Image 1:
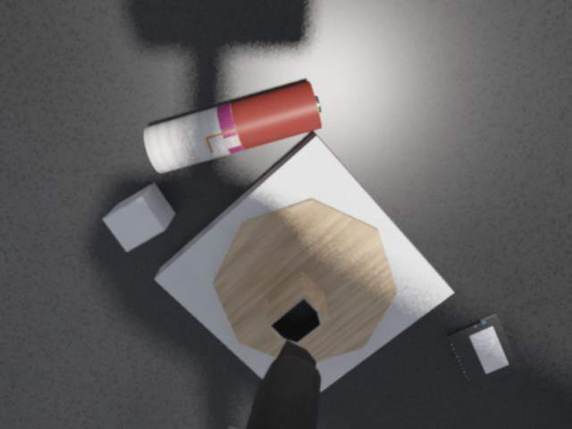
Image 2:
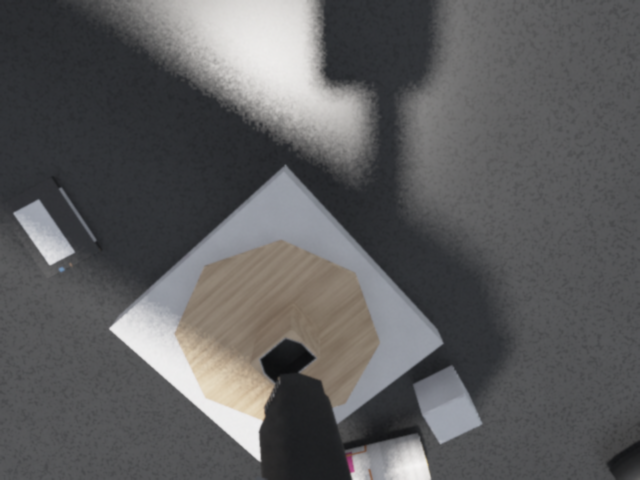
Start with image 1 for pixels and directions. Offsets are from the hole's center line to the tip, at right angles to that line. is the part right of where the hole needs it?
no
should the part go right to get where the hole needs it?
yes
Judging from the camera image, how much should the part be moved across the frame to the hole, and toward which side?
2.8 mm toward the right
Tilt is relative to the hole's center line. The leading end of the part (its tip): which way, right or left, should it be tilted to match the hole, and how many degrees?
Left, 8°
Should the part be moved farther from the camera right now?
No
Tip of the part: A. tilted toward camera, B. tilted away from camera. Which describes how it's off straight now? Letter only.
B
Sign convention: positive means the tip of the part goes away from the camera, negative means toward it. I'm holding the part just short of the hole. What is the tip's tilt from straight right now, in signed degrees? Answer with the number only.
2
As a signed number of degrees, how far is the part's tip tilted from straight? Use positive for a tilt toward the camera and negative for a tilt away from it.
-2°
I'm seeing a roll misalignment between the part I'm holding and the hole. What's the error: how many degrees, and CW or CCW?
22° CCW
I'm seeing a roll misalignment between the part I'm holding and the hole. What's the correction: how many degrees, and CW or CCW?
22° CW
